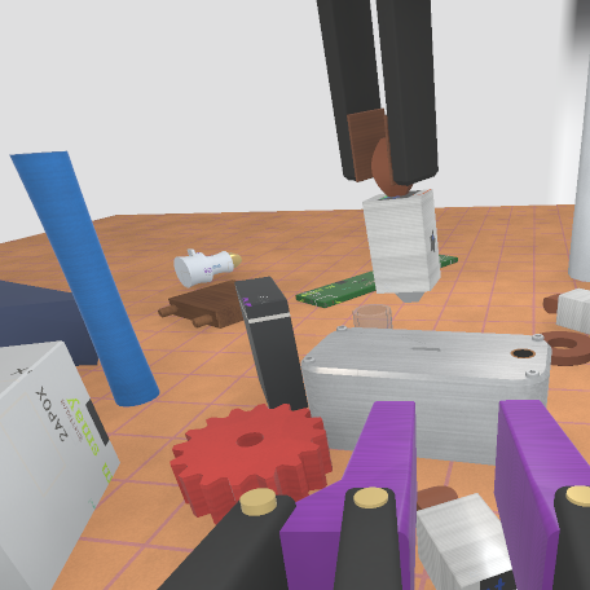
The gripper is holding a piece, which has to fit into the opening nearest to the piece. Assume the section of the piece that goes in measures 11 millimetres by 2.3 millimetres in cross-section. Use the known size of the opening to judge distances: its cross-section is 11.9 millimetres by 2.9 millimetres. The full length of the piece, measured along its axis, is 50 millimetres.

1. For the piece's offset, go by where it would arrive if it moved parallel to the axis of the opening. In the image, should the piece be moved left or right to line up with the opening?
Right
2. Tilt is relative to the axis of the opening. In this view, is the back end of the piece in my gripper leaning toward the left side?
Yes
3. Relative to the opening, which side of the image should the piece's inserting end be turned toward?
Left
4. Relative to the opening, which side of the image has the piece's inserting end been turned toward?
Right
